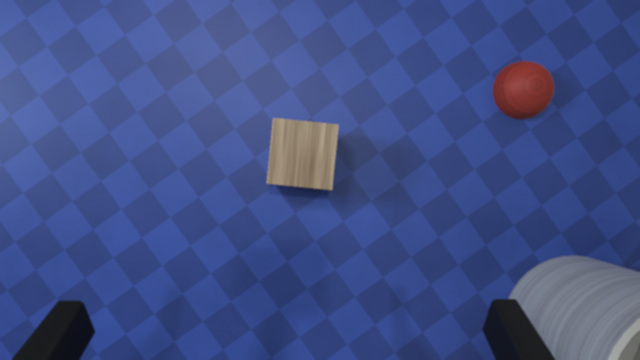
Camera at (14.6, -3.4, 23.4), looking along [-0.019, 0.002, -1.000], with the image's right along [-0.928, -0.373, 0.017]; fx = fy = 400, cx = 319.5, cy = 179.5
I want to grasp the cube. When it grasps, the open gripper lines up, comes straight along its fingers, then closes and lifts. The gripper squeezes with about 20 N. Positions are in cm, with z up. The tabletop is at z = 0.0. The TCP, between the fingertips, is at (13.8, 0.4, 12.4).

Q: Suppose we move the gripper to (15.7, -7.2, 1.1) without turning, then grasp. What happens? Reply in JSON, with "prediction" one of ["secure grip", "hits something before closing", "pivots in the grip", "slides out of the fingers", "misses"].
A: {"prediction": "secure grip"}

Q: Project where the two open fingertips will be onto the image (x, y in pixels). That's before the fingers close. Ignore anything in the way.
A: (221, 105) and (417, 106)

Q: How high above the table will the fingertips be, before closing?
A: 1.1 cm

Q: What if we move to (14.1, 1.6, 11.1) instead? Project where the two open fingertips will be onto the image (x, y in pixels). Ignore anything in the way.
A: (88, 335) and (443, 333)

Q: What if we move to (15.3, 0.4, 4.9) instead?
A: (150, 247) and (386, 247)

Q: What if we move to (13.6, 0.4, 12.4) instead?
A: (95, 320) and (492, 318)

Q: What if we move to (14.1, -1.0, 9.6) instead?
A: (142, 246) and (457, 246)

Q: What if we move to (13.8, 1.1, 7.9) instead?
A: (148, 293) and (429, 292)
